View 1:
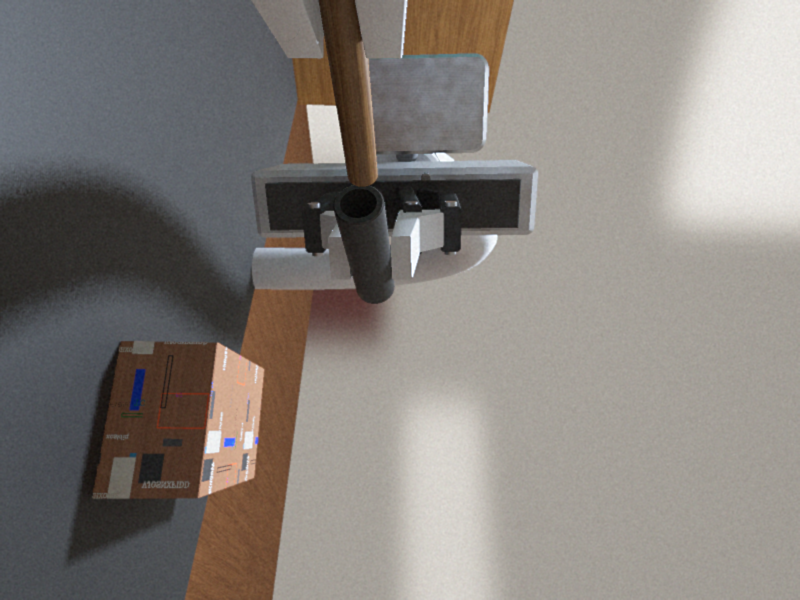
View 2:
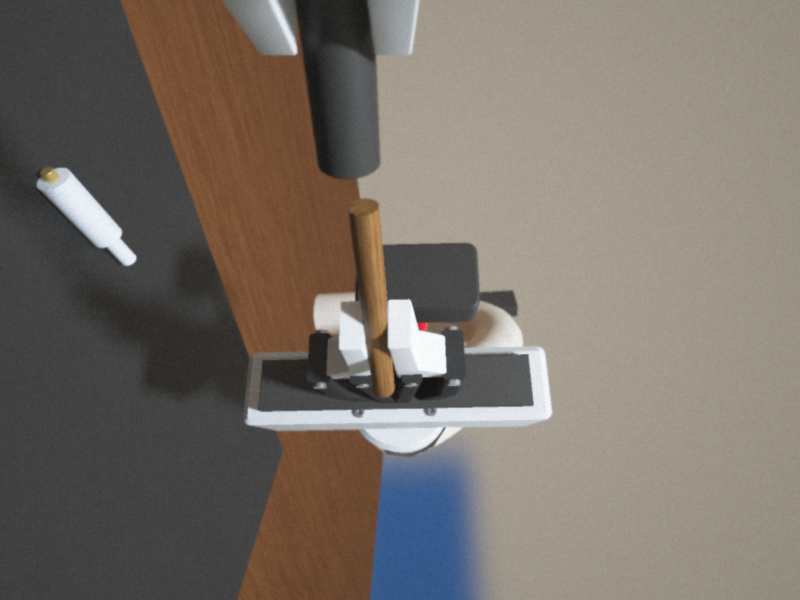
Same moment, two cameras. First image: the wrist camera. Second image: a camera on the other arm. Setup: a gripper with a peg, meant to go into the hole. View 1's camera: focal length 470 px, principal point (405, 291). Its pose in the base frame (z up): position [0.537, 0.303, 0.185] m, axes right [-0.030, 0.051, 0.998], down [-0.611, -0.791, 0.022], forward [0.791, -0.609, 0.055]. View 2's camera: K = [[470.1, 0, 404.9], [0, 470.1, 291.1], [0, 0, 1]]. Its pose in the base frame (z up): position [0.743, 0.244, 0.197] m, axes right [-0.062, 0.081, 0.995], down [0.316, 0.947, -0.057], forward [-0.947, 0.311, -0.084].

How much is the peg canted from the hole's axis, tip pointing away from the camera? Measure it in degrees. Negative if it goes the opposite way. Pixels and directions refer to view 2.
+1
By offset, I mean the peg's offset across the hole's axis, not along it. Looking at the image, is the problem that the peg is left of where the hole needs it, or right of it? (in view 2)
It's right of it.
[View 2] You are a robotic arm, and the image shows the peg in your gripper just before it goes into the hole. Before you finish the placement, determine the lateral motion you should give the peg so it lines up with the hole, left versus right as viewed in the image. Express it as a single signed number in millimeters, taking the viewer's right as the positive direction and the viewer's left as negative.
-2.2 mm
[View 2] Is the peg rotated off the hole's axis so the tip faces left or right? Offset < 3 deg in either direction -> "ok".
ok
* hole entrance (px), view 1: (358, 203)
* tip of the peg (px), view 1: (362, 174)
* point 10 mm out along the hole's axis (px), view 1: (352, 175)
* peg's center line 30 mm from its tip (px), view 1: (348, 56)
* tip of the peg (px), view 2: (363, 206)
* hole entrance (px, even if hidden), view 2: (349, 164)
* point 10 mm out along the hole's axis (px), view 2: (353, 205)
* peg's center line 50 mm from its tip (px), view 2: (379, 353)
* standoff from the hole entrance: 10.0 mm
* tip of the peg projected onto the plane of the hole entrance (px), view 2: (360, 165)
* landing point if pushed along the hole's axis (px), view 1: (367, 202)
